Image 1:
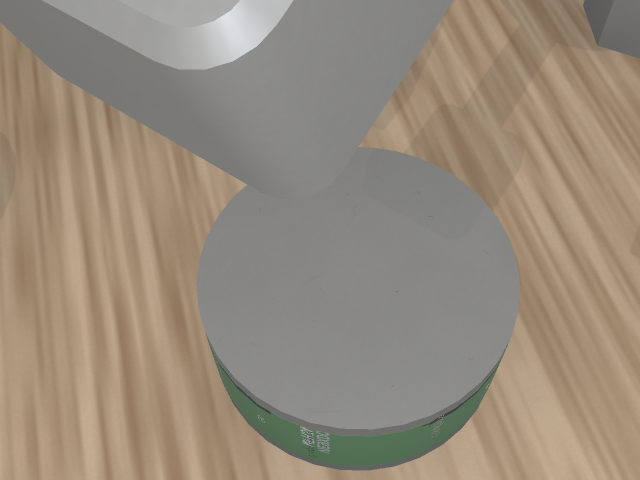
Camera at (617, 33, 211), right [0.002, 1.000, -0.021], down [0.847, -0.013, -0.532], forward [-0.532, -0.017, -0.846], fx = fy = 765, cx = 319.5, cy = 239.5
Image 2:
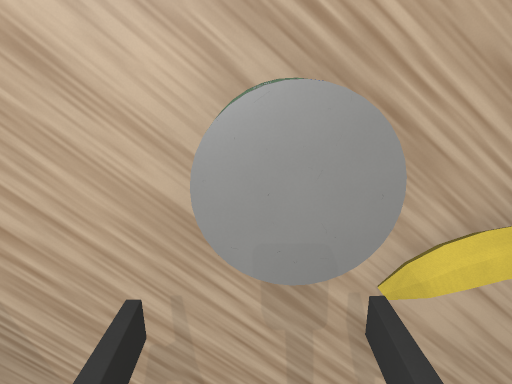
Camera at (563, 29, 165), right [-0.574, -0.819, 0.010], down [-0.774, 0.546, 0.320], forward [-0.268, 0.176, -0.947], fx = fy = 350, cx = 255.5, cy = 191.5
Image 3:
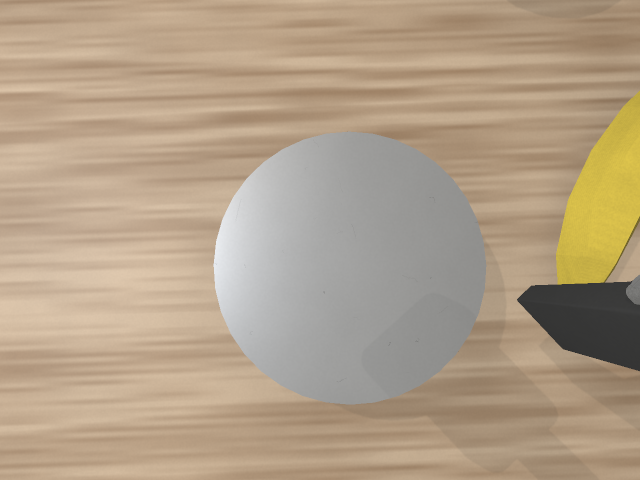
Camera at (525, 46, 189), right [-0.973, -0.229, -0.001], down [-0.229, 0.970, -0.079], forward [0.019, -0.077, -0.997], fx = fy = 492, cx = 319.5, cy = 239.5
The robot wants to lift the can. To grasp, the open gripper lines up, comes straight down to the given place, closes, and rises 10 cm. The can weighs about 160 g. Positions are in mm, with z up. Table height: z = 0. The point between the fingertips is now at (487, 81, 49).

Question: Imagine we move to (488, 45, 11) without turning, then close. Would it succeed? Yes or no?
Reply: No
